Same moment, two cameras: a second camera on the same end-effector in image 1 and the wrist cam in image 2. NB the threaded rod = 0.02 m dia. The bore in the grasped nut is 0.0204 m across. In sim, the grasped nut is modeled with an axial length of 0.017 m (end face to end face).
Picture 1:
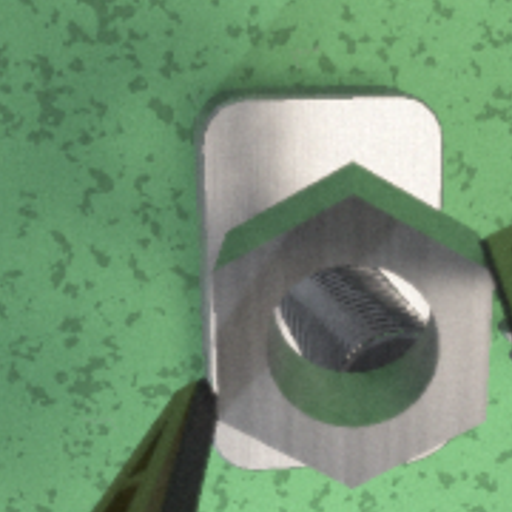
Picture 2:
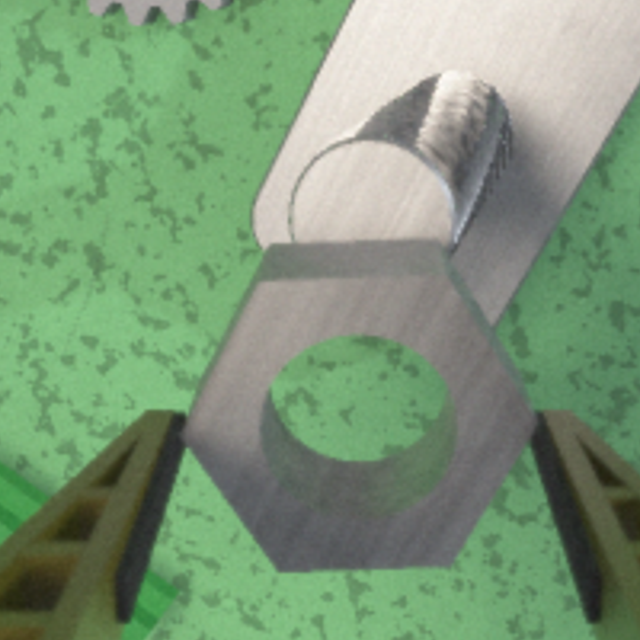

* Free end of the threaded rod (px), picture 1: [401, 401]
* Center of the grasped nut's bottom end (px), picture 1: [352, 300]
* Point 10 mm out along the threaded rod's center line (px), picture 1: [417, 426]
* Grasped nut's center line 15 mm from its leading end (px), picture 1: [352, 342]
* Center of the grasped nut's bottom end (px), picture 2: [358, 378]
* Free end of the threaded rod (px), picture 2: [370, 223]
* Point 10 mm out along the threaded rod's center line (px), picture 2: [353, 241]
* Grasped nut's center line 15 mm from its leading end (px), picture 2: [358, 423]
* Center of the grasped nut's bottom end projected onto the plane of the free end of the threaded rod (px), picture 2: [364, 369]
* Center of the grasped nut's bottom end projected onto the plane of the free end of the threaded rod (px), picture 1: [347, 294]
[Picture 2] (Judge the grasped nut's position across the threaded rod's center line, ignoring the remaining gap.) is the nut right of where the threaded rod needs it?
no
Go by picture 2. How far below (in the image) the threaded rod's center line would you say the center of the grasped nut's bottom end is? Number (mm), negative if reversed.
17.2
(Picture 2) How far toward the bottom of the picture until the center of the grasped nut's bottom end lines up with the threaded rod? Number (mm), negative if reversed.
-17.2
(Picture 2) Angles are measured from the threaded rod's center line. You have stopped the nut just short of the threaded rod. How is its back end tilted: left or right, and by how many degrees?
Right, 11°
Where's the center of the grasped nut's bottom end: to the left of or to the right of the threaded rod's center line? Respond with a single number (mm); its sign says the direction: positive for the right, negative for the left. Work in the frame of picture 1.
-7.5
